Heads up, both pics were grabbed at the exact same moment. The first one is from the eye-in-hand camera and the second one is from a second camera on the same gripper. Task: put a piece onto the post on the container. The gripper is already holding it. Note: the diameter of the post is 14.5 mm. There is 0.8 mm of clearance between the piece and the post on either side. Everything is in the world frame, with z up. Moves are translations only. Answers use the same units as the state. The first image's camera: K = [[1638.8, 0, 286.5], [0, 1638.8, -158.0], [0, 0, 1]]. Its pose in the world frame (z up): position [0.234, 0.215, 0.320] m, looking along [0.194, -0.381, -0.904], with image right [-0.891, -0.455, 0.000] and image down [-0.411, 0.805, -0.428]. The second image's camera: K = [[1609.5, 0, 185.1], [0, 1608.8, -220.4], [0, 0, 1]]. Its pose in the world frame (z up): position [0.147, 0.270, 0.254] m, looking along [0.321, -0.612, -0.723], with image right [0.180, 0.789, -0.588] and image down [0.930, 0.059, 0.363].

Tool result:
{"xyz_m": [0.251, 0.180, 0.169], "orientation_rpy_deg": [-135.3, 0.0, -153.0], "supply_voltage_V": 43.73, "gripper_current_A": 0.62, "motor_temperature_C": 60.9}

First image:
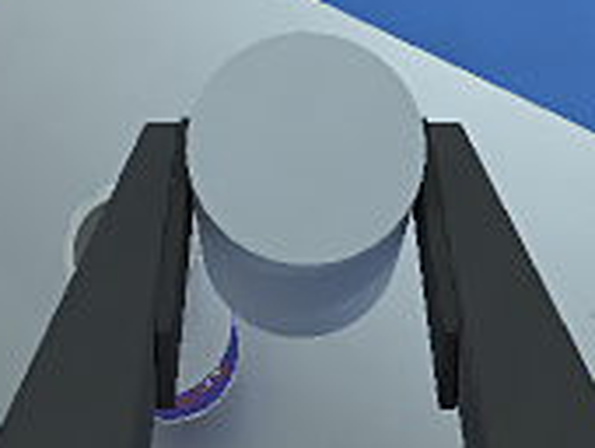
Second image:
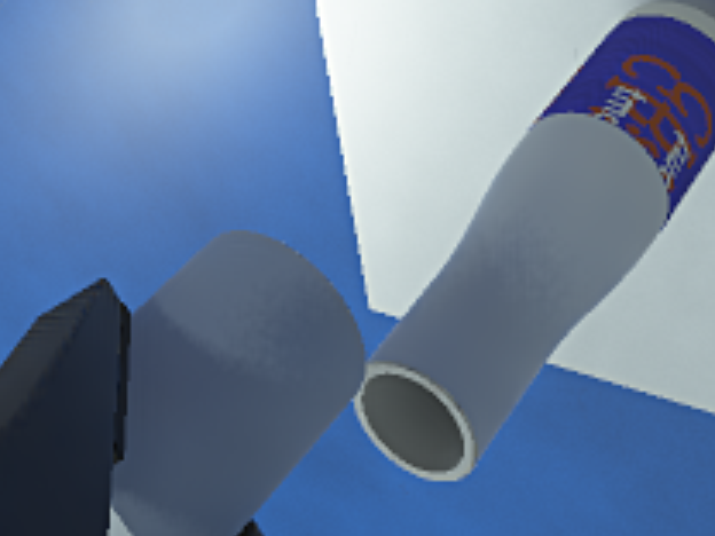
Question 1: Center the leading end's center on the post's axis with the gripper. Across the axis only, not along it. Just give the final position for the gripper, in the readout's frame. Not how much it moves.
[0.267, 0.188, 0.169]
